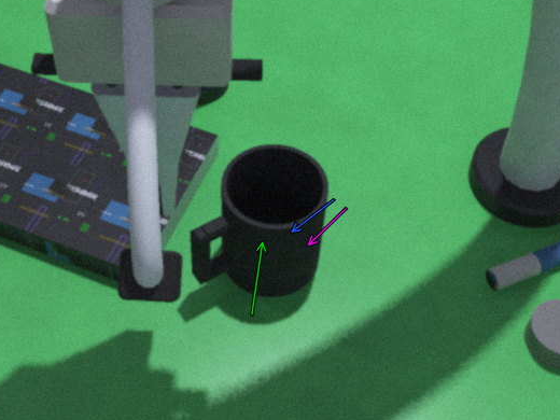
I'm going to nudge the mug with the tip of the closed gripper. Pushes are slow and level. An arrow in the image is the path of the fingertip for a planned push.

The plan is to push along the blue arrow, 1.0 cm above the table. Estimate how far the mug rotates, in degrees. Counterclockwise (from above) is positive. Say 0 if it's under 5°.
0
